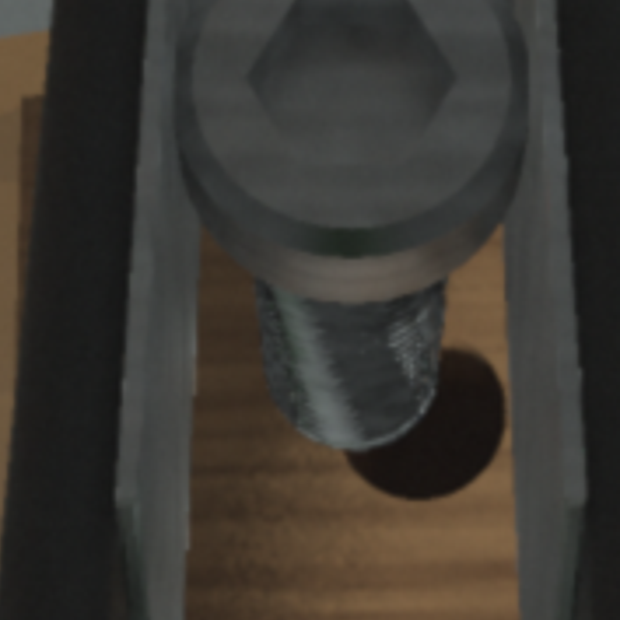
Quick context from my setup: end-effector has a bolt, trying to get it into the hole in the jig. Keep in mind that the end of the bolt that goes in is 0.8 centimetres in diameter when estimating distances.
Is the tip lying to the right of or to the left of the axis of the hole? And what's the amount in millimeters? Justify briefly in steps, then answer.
Tip at (351, 367), hole at (420, 414)
Gap along the axis ≈ 12.7 mm
Pushed straight in, it lands at (393, 414)
Its miss has a component of 27.4 px left
Scale that way ≈ 20.14 px/mm
Offset = 27.4 / 20.14 = 1.4 mm
Answer: Left, 1.4 mm
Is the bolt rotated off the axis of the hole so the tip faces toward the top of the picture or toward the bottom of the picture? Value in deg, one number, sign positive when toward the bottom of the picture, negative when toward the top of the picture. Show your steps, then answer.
Tip at (351, 367)
30 mm back along its center line: (351, 131)
If it were straight, that would be at (214, 213)
The difference has a component of 79.9 px toward the top of the picture
At about 27.38 px/mm, that's 79.9 / 27.38 = 2.9 mm
Its tail end leans asin(2.9 / 30) = 6° that way, so its tip points toward the bottom of the picture
Answer: +6
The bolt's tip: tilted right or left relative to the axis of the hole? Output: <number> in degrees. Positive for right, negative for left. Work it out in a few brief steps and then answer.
Tip at (351, 367)
30 mm back along its center line: (351, 131)
If it were straight, that would be at (214, 213)
The difference has a component of 134.0 px right
At about 27.82 px/mm, that's 134.0 / 27.82 = 4.8 mm
Its tail end leans asin(4.8 / 30) = 9° that way, so its tip points left
Answer: -9
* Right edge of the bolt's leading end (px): (436, 369)
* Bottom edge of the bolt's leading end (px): (351, 450)
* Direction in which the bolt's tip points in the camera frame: [0.00, 0.35, 0.94]
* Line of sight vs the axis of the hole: 12 deg
